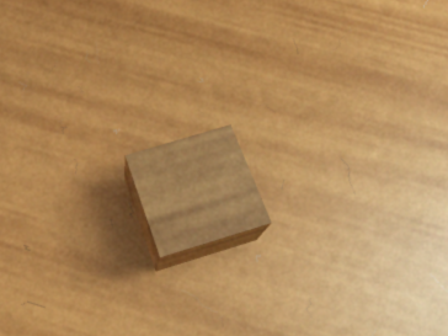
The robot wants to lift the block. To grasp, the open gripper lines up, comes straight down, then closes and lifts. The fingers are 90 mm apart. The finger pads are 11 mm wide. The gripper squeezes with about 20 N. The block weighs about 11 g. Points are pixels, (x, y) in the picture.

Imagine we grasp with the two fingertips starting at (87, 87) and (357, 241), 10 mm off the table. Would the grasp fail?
Yes
